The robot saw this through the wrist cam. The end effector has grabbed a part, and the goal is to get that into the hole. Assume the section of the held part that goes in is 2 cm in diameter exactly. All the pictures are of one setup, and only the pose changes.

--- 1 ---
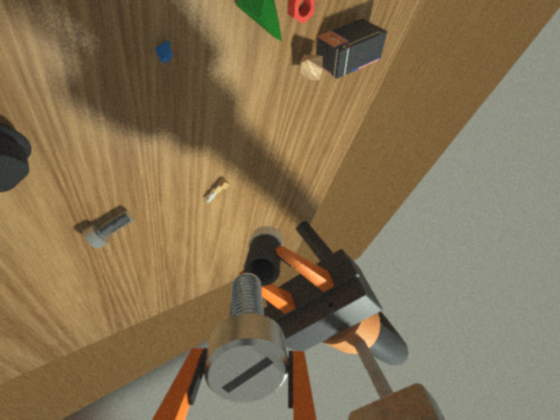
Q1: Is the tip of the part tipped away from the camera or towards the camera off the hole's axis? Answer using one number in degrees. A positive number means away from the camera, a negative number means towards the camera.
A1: +2
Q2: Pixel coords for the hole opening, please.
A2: (261,271)
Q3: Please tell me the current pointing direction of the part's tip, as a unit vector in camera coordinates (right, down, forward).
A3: [-0.12, -0.33, 0.94]
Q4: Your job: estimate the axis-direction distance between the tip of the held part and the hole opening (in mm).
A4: 28.3 mm

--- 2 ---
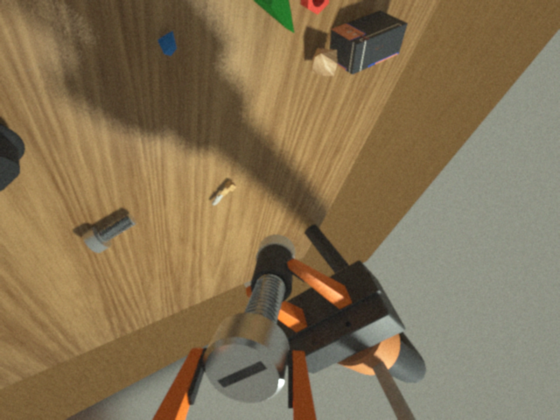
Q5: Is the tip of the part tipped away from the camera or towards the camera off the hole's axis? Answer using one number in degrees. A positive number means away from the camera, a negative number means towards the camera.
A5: 0
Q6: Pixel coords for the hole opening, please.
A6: (271,287)
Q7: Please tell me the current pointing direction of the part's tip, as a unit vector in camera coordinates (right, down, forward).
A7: [0.16, -0.32, 0.93]
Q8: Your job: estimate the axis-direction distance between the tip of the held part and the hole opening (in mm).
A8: 1.1 mm
